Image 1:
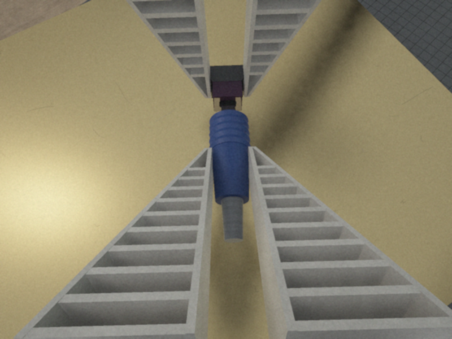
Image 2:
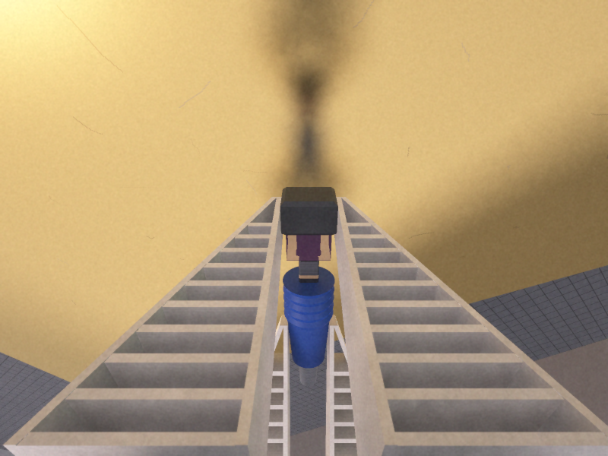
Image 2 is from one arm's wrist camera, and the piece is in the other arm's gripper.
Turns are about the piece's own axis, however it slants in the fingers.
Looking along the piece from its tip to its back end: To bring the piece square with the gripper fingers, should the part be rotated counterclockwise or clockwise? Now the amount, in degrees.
0°
